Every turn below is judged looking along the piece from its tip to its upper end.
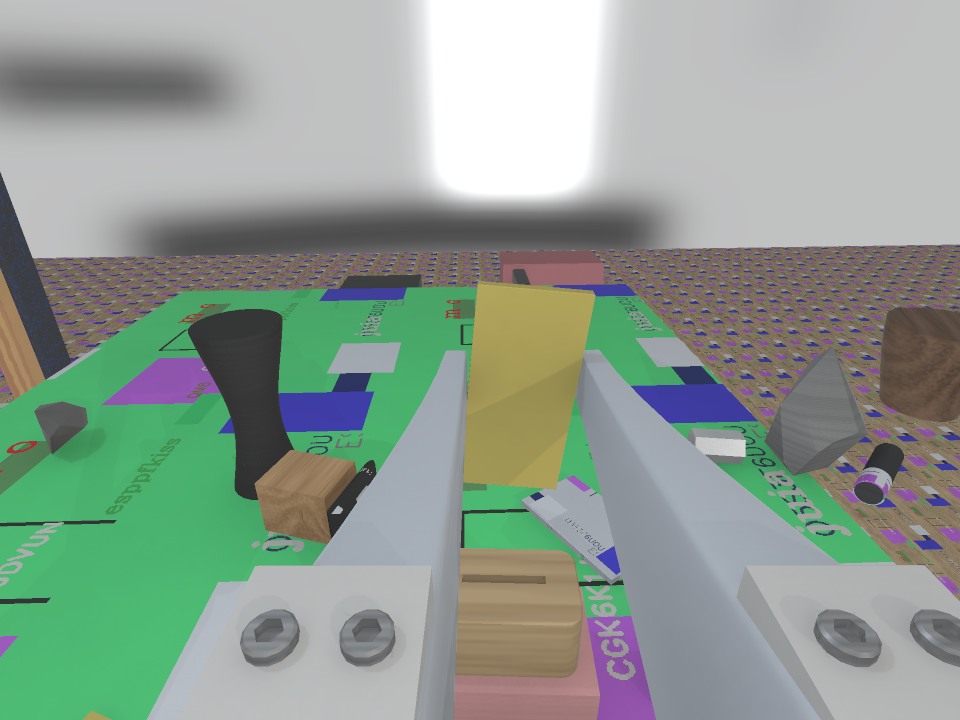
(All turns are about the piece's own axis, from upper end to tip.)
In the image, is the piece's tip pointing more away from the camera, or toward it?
Away
